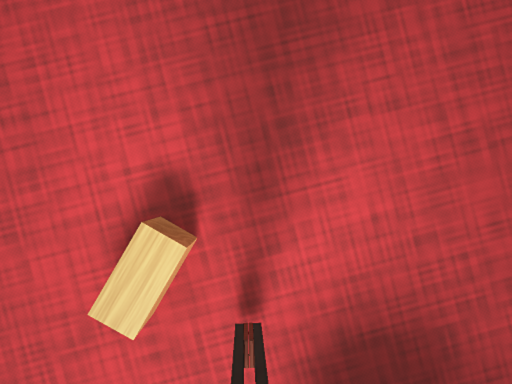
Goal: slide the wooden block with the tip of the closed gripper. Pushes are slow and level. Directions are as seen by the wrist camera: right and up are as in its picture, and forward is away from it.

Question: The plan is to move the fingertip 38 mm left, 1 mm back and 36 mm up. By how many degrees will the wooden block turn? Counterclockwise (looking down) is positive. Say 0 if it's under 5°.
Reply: 33
